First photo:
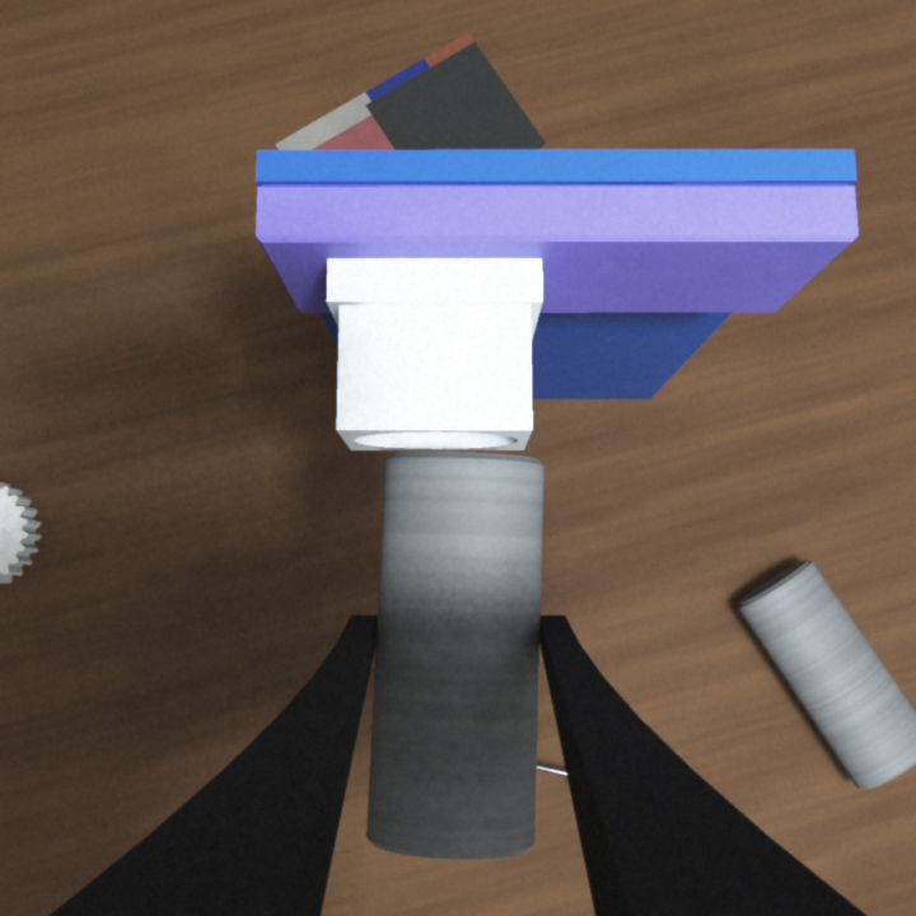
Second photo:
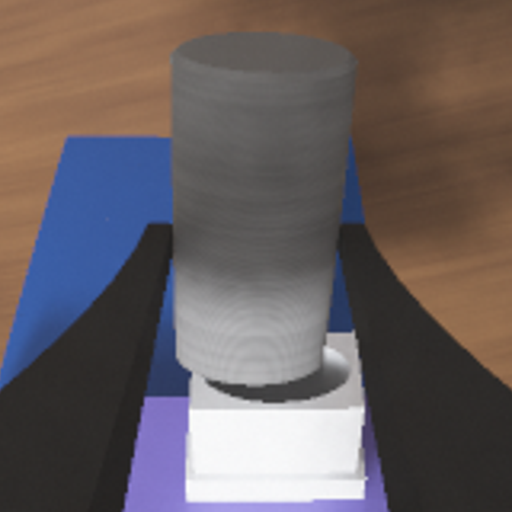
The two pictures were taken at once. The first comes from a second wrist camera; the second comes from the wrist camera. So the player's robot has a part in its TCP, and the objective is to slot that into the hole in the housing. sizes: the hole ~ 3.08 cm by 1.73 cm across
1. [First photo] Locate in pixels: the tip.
[464, 457]
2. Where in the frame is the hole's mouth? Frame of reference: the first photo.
[436, 440]
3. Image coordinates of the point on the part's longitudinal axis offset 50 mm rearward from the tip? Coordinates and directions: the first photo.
[454, 731]
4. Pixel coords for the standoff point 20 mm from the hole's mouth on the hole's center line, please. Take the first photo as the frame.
[435, 547]
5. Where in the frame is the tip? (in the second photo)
[249, 358]
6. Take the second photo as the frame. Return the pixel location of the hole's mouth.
[276, 370]
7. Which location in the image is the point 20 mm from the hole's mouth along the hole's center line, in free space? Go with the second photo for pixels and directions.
[277, 302]
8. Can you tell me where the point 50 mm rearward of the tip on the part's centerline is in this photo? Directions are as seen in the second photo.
[259, 155]
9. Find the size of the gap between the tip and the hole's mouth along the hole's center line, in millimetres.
3.0 mm
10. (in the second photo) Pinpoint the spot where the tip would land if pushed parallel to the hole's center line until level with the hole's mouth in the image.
[250, 368]
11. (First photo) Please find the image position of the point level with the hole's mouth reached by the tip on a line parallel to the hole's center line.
[464, 441]
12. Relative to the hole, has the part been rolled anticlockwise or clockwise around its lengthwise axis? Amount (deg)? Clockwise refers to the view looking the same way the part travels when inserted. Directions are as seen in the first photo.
0 degrees
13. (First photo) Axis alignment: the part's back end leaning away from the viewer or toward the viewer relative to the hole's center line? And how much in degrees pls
away, 2 degrees
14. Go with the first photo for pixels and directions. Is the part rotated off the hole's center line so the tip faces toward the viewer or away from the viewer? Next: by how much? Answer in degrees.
toward, 2 degrees
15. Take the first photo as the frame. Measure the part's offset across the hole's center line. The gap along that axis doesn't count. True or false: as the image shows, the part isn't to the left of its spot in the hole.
True
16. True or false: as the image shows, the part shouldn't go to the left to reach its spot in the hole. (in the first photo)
False
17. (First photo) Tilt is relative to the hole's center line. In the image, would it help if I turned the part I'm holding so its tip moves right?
No
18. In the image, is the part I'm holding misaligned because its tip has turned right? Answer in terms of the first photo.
Yes
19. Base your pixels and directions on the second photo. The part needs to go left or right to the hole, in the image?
Right
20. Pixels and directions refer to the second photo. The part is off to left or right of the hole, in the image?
Left
